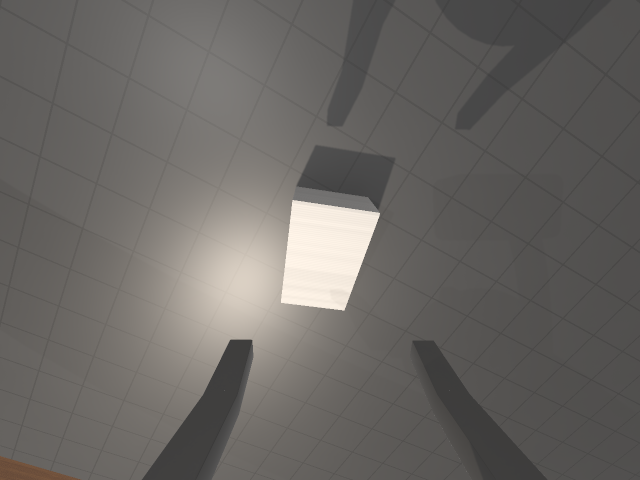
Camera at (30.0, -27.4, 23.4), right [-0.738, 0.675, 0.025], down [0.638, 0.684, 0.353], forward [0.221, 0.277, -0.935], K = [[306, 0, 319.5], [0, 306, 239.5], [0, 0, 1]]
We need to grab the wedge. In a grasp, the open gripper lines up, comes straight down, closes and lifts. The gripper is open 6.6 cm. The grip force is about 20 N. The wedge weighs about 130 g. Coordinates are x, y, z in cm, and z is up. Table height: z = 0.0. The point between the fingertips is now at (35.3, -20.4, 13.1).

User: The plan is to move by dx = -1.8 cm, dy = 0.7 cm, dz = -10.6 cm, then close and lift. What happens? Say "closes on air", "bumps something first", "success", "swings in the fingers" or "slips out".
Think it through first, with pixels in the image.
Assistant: Open fingertips: (303, 240) and (393, 241)
Their height above the table: 2.4 cm
Way in: a finger hits the wedge at (302, 239).
Answer: bumps something first

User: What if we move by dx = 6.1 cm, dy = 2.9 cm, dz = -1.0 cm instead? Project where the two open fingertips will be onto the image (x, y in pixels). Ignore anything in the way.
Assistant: (216, 434) and (344, 433)

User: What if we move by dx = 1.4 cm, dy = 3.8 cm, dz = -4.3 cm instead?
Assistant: (297, 350) and (407, 350)

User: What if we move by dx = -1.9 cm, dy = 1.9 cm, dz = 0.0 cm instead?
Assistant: (316, 349) and (472, 350)

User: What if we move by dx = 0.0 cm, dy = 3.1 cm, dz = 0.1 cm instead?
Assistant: (304, 392) and (453, 392)

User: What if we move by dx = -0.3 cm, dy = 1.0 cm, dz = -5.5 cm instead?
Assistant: (286, 290) and (397, 291)

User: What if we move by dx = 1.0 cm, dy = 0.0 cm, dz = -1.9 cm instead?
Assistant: (246, 332) and (383, 333)

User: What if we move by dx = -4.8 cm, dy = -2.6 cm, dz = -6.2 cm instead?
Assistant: (299, 193) and (419, 196)

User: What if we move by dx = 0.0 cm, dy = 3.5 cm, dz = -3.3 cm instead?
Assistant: (311, 345) and (431, 345)
